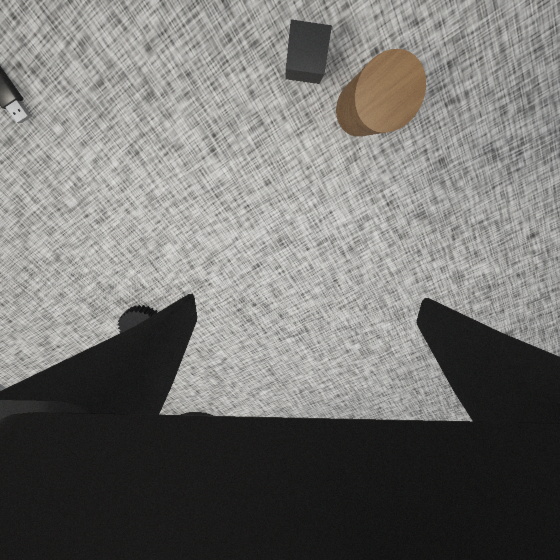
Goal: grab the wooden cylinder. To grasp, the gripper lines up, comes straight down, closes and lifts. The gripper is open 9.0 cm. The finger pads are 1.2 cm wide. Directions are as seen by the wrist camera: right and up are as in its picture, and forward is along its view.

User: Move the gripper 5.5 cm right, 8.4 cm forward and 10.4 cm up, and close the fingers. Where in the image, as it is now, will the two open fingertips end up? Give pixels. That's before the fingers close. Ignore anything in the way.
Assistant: (308, 149) and (435, 151)

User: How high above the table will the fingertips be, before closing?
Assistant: 4.1 cm

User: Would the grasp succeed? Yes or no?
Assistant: No

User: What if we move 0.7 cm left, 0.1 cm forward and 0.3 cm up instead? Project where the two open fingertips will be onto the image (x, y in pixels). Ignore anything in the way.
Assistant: (179, 300) and (400, 303)

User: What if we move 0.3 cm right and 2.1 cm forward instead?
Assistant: (215, 302) and (403, 305)
